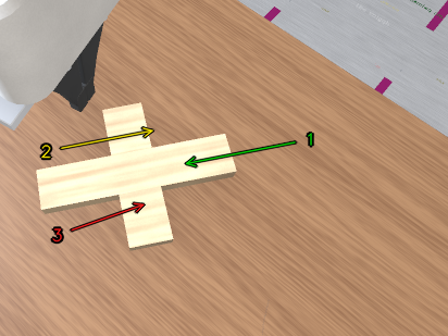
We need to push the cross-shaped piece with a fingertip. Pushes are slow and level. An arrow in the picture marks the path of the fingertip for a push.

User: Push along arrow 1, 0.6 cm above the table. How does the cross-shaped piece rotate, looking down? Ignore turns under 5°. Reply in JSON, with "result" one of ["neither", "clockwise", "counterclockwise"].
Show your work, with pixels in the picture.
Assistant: The push goes from (295, 142) to (186, 163).
In the picture, it goes mostly left.
The center of mass is at (135, 173).
The push's line passes through the center of mass.
Pushing left, through the center of mass, slides it with almost no turn.
Answer: {"result": "neither"}
